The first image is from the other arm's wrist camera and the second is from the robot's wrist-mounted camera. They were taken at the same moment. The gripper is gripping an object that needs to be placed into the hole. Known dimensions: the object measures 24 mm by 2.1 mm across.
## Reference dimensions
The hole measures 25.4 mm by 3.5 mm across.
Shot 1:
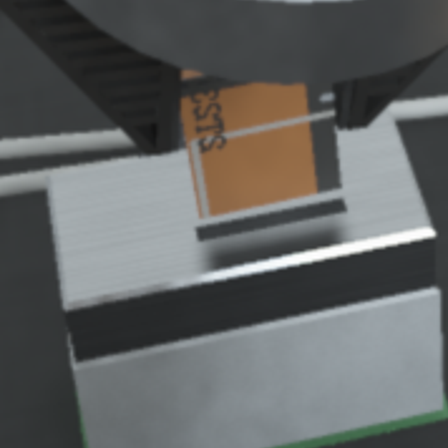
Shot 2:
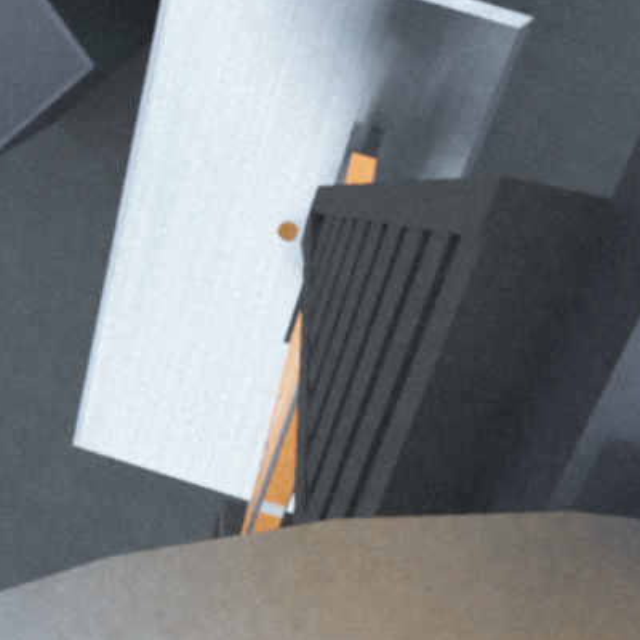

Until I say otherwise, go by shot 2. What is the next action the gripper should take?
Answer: It's lined up and straight, so slide it straight in.
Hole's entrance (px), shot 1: (271, 219)
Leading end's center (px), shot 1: (270, 200)
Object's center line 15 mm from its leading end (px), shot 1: (261, 137)
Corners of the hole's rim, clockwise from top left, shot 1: (194, 227), (343, 197), (347, 211), (198, 242)
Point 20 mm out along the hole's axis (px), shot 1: (262, 132)
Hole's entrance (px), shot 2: (333, 244)
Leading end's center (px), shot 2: (326, 266)
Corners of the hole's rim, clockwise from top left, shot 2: (354, 120), (391, 131), (315, 352), (282, 342)
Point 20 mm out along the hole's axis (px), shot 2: (301, 363)
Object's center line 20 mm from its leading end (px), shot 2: (297, 400)
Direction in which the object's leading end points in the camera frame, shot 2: [0.20, -0.63, 0.75]
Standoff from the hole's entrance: 4.5 mm
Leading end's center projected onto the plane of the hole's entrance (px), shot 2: (333, 242)
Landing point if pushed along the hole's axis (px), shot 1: (272, 218)
